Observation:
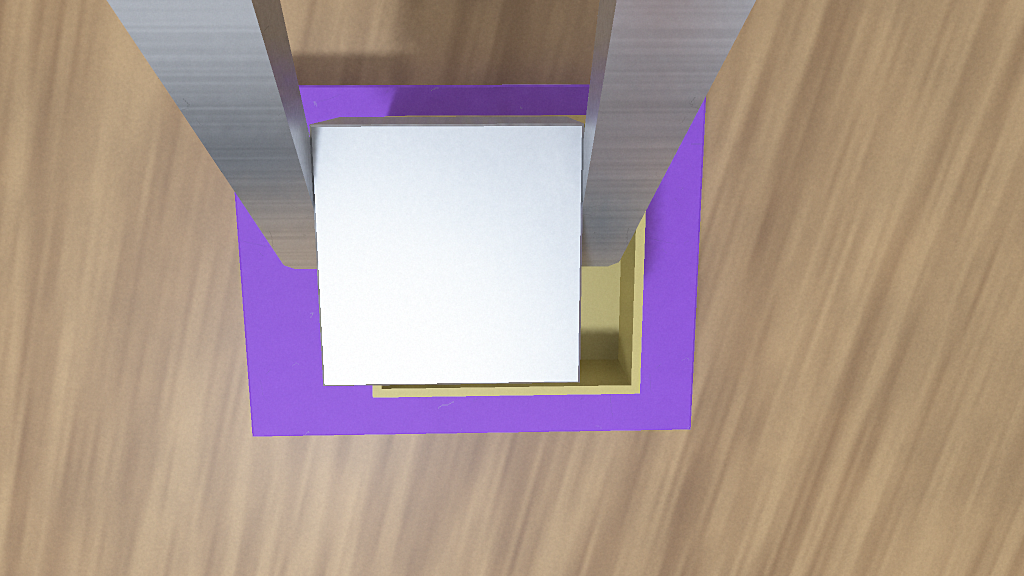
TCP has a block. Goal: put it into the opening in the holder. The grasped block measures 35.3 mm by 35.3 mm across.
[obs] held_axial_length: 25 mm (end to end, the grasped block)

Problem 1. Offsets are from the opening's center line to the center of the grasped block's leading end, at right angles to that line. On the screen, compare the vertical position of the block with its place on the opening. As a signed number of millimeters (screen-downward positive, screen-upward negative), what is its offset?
-6.4 mm

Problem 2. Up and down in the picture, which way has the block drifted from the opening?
Up

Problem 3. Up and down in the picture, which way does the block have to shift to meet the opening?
Down

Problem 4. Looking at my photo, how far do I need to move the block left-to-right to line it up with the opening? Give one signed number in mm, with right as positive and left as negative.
+8.3 mm
